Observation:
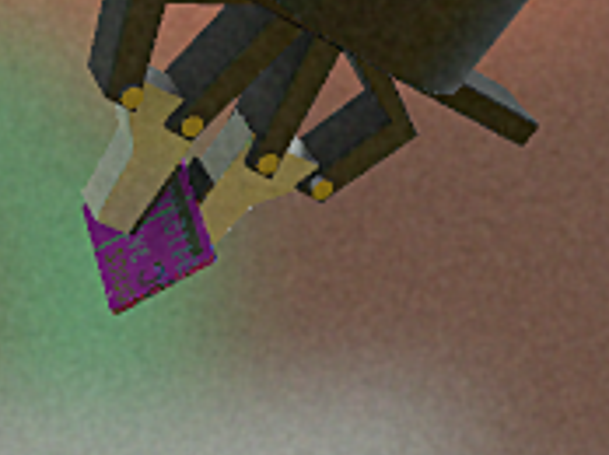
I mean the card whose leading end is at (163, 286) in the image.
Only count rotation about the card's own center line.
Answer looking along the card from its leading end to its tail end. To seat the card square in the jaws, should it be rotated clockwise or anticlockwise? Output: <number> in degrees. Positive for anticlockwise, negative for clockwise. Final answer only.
23
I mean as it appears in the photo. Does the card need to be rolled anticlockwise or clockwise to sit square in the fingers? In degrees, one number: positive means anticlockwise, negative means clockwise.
23
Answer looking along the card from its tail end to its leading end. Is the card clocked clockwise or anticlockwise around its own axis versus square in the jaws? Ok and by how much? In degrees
anticlockwise, 23°
